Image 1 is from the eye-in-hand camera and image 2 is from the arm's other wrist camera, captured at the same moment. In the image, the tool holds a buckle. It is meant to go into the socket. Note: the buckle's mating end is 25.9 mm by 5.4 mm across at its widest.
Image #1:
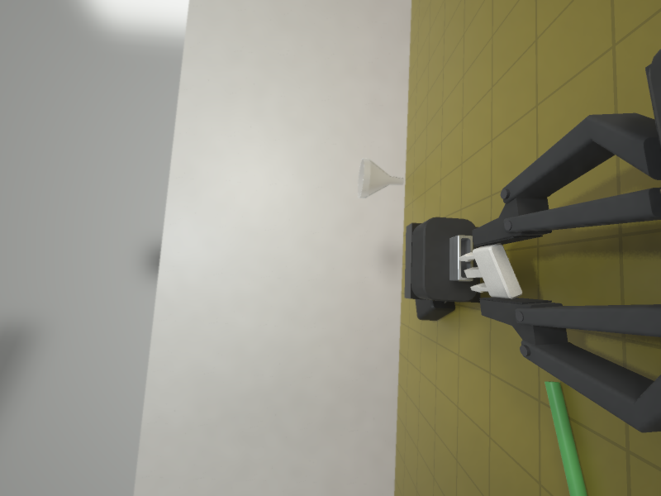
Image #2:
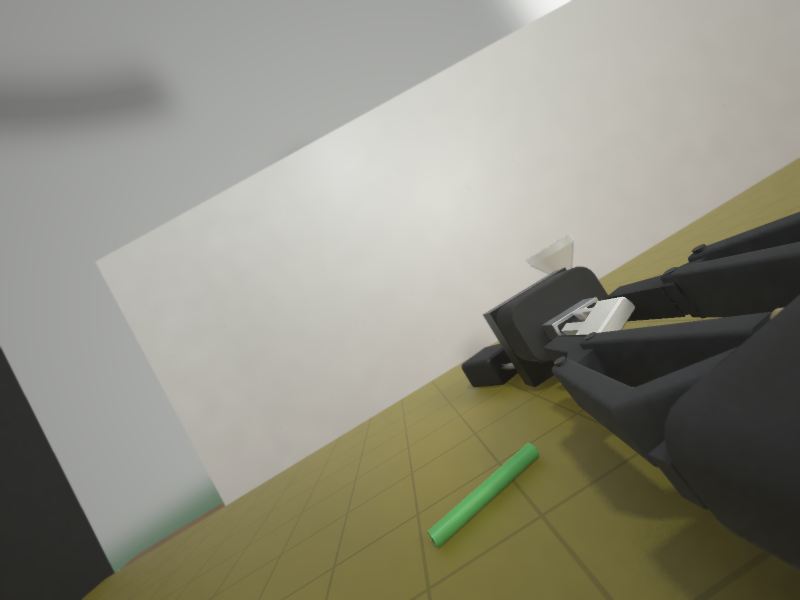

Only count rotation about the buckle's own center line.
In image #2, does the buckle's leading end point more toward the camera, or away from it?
Away

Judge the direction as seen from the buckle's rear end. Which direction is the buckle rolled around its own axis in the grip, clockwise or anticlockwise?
Anticlockwise

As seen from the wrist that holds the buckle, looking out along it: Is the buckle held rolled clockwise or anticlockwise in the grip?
Anticlockwise

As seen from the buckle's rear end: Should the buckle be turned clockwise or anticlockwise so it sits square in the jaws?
Clockwise
